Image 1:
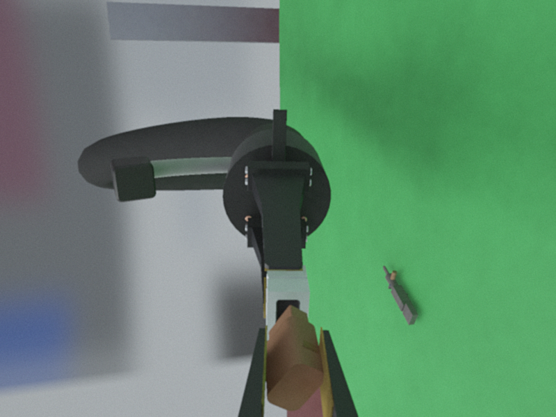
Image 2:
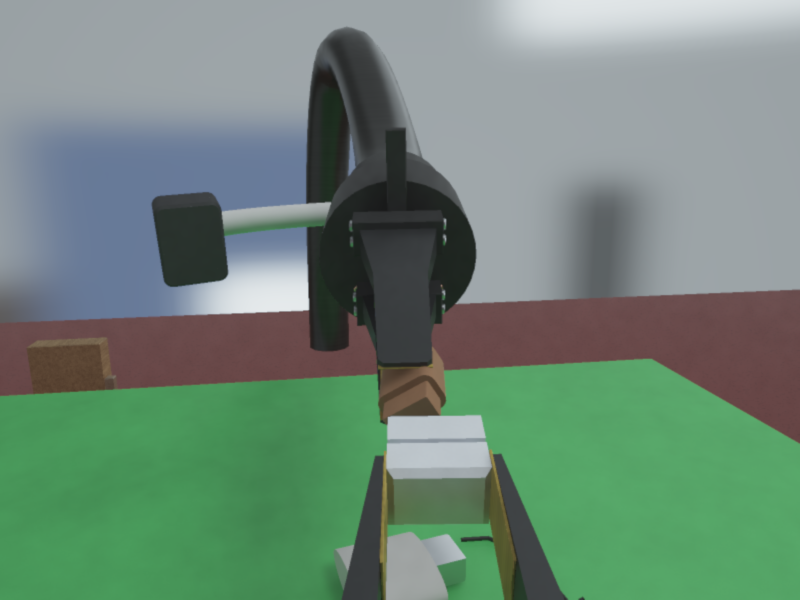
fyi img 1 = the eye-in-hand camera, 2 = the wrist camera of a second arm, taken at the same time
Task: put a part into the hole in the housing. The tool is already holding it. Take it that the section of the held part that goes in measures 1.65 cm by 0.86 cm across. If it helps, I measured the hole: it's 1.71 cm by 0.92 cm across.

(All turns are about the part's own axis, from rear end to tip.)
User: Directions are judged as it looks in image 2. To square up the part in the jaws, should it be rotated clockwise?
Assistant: Yes
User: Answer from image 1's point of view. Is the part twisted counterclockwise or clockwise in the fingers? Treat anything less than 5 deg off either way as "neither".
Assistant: Clockwise
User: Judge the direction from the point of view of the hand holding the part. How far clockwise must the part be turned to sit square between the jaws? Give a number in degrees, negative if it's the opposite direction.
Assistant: -32
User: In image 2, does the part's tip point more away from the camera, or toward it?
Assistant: Toward
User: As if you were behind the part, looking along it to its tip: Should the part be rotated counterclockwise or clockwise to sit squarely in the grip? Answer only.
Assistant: Counterclockwise
